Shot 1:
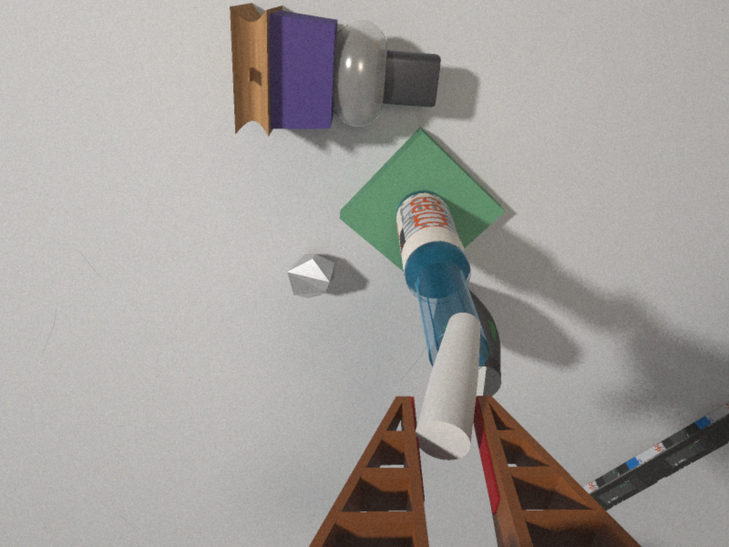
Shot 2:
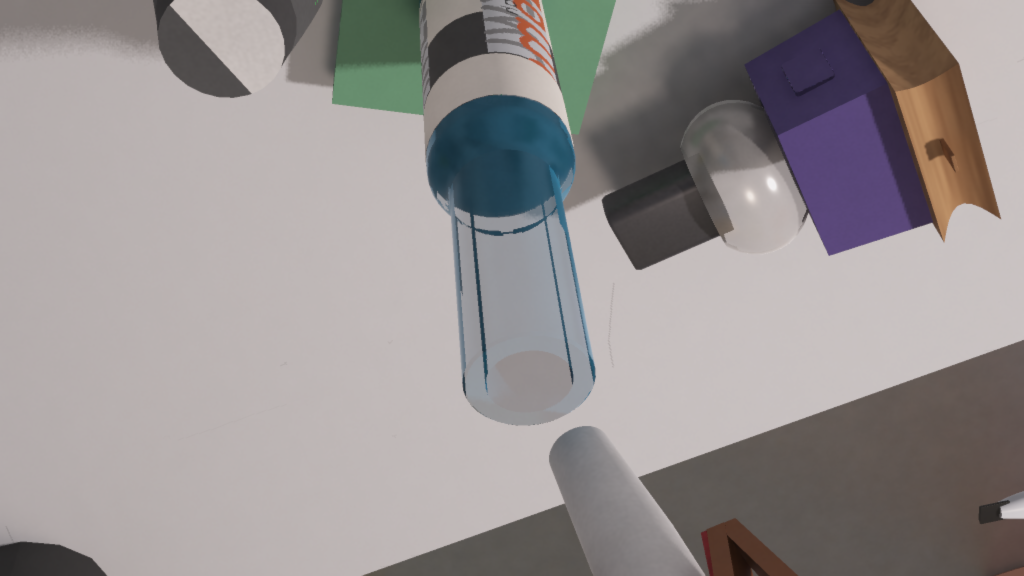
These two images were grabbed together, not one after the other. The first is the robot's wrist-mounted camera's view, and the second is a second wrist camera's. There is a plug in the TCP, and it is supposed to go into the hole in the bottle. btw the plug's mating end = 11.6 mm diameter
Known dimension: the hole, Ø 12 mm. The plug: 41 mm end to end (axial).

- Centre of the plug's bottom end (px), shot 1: [464, 325]
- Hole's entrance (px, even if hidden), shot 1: [458, 354]
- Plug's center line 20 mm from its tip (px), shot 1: [454, 374]
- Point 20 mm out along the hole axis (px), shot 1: [471, 400]
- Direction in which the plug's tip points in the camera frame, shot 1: [0.25, -0.53, 0.81]
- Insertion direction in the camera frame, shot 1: [-0.02, -0.47, 0.88]
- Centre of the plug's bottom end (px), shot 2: [579, 452]
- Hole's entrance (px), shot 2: [529, 382]
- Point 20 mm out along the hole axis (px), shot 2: [545, 501]
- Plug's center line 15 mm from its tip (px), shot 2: [617, 521]
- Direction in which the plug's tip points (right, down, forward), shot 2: [-0.27, -0.46, 0.85]
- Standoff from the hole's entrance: 3.7 mm
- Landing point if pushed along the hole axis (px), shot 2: [576, 432]
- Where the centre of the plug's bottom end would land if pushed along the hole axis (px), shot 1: [462, 318]
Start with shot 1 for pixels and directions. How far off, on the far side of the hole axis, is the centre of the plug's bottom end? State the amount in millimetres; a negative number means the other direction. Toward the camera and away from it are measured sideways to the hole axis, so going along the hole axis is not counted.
-12.3
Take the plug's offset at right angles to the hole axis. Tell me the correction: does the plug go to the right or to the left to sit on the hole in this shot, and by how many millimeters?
To the left, 3.7 millimeters
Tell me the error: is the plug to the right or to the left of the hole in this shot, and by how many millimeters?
To the right, 3.7 millimeters
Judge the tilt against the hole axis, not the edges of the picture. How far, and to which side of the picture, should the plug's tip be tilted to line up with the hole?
17° to the left
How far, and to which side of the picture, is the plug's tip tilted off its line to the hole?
17° to the right
